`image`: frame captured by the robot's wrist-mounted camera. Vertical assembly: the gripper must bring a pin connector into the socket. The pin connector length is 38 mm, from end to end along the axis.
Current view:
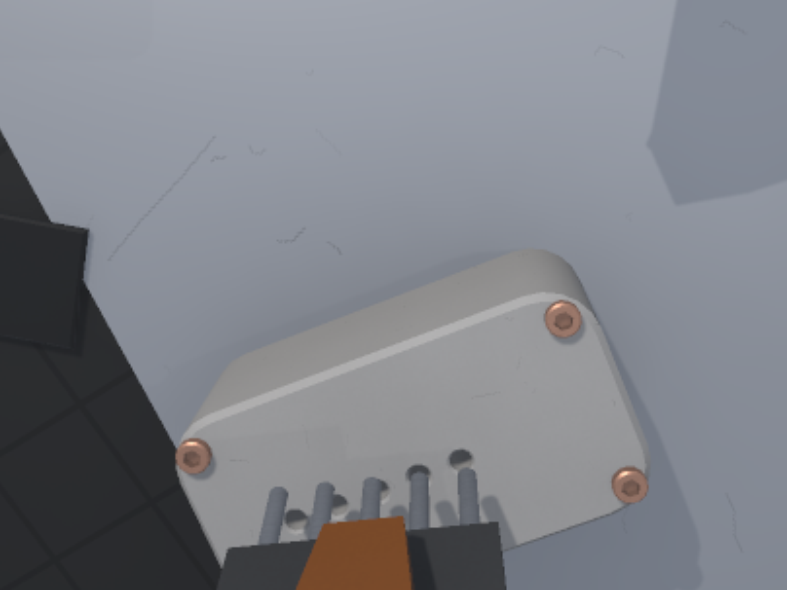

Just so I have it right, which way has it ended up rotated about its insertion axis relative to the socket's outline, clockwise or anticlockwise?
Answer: Clockwise
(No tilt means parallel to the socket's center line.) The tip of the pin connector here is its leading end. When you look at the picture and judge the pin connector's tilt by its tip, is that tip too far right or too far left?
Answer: The tip is too far left.
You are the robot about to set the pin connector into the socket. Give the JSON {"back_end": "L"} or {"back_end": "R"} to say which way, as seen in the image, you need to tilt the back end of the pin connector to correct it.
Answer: {"back_end": "L"}
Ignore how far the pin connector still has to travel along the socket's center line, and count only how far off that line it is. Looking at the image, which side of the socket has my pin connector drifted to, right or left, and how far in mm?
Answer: Left, 1 mm
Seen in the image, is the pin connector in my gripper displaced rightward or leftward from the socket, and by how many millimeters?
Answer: Leftward, 1 mm
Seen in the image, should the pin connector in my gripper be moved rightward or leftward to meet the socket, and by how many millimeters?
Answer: Rightward, 1 mm
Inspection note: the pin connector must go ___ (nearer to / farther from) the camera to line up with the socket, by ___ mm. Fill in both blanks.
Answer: Farther from, 6 mm
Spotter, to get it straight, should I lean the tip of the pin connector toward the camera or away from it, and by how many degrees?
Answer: Away from the camera, 10°
